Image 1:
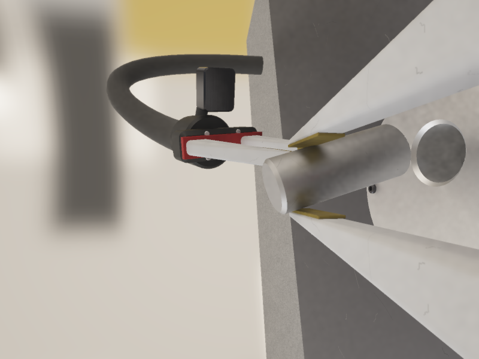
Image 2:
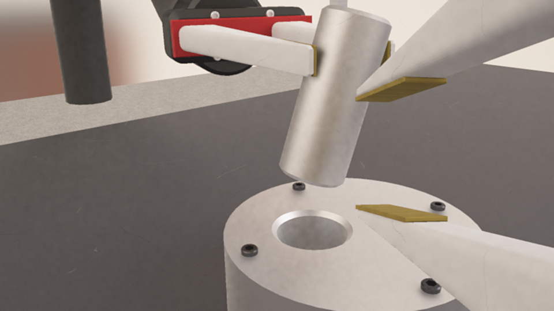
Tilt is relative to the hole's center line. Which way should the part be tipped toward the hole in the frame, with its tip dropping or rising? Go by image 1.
dropping
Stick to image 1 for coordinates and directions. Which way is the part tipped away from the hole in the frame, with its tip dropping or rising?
rising
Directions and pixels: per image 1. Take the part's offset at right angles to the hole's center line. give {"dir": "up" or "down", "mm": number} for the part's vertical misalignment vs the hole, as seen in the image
{"dir": "up", "mm": 1.3}
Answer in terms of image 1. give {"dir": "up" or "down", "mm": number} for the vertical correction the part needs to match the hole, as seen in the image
{"dir": "down", "mm": 1.3}
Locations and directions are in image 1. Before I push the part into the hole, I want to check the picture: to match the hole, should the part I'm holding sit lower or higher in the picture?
lower
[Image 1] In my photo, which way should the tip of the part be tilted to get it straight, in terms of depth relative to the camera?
Toward the camera
